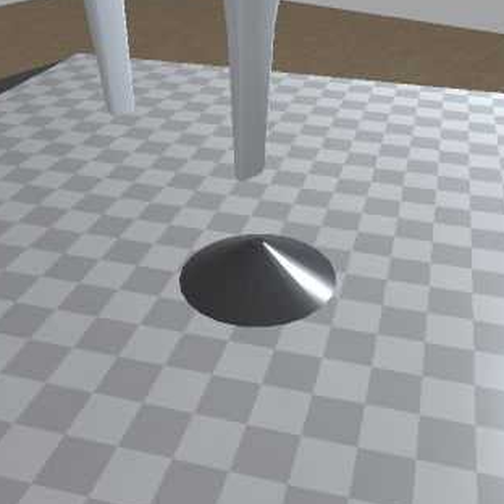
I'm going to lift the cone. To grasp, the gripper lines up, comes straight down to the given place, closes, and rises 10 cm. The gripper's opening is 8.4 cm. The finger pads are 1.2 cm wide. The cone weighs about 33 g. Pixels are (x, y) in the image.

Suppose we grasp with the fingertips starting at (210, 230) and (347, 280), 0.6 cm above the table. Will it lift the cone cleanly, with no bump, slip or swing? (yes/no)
no
